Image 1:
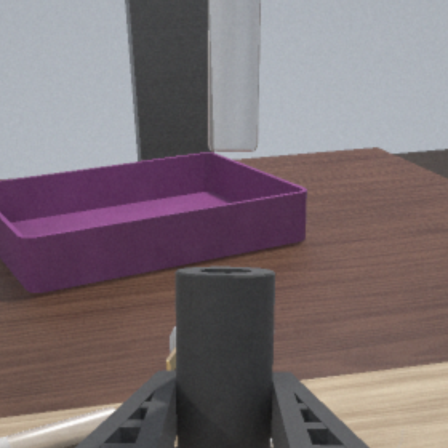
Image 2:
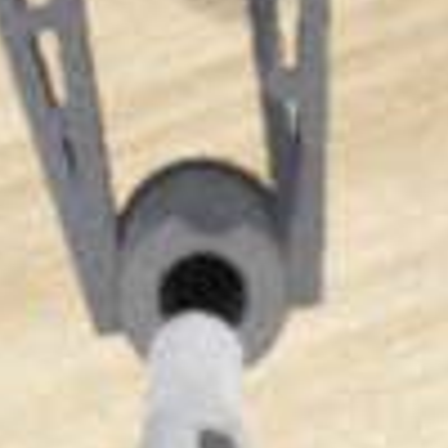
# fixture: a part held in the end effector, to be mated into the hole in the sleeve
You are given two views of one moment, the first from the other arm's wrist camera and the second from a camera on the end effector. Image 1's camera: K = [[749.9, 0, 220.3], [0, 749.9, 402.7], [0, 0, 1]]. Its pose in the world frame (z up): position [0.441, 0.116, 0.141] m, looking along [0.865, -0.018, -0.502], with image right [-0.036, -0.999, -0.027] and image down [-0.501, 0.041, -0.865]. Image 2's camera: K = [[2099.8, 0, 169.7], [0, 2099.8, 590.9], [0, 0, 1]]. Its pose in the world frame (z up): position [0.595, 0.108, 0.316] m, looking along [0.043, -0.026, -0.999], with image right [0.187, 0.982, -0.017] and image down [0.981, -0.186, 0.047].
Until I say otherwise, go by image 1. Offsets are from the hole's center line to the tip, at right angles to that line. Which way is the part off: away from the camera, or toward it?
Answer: away
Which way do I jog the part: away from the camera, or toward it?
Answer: toward
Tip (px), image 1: [232, 150]
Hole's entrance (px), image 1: [225, 270]
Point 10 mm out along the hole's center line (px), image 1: [226, 215]
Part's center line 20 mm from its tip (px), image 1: [234, 30]
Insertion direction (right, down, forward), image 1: [-0.01, 0.97, 0.26]
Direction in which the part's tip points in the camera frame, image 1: [-0.01, 0.97, 0.26]
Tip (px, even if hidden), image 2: [194, 358]
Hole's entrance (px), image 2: [202, 297]
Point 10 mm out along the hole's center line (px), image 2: [203, 315]
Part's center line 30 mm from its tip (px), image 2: [195, 431]
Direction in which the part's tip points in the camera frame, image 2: [0.01, -0.31, 0.95]
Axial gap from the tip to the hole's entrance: 0.021 m
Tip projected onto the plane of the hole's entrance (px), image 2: [194, 318]
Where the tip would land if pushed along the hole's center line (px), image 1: [231, 269]
